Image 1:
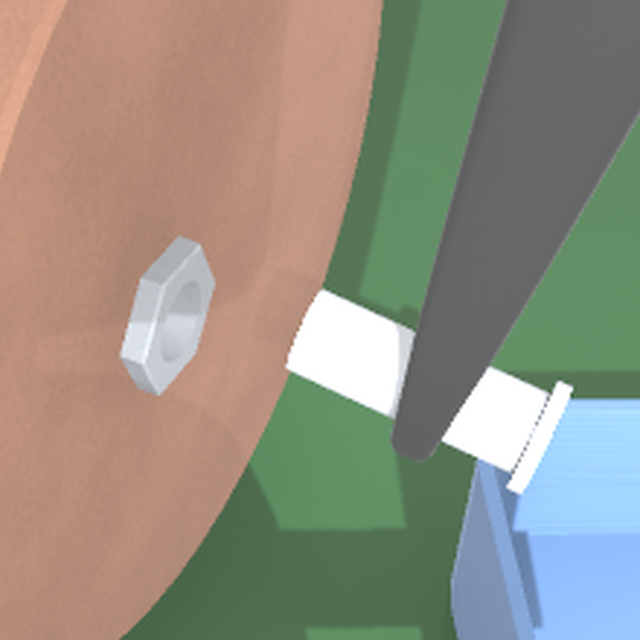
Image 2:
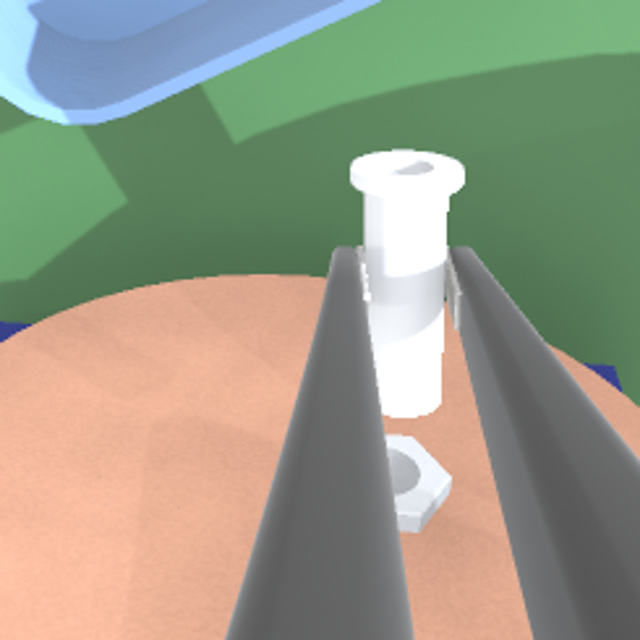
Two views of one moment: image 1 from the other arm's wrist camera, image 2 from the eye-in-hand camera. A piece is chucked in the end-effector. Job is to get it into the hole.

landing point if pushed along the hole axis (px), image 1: [182, 285]
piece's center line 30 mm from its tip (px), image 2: [406, 192]
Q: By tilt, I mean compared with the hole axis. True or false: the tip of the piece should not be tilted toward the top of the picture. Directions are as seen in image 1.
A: True
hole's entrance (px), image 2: [382, 470]
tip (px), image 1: [305, 329]
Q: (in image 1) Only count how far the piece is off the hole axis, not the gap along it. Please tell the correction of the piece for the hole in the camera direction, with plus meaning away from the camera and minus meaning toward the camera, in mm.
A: +3.9 mm
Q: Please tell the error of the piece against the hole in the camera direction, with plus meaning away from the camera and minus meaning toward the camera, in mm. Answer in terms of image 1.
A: -3.9 mm
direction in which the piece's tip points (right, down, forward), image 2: [0.00, 0.95, 0.32]
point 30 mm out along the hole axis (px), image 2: [407, 300]
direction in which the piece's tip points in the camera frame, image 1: [-0.90, -0.43, 0.07]
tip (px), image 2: [400, 398]
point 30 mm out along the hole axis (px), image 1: [389, 397]
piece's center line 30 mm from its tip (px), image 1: [520, 429]
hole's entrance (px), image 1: [181, 321]
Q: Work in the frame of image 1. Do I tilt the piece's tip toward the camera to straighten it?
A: No.
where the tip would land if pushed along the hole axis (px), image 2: [386, 497]
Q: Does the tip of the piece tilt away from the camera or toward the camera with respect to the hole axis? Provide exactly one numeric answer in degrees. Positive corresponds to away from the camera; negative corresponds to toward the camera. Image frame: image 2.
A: -10
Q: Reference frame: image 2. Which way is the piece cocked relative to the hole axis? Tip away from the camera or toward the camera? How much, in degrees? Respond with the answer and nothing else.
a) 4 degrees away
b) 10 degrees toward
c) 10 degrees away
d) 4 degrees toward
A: b
